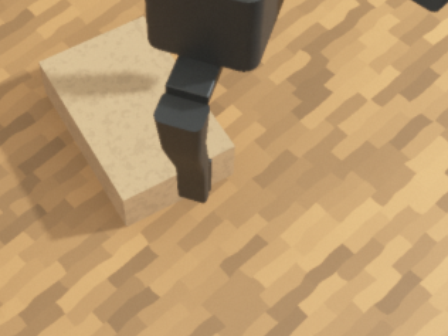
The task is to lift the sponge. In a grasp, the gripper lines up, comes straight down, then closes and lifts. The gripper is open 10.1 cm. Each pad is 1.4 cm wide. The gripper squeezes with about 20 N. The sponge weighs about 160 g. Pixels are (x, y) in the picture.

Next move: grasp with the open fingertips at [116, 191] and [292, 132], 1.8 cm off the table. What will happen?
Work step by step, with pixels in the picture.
Way in: a finger hits the sponge at [118, 192].
Answer: A finger hits the sponge on the way in.
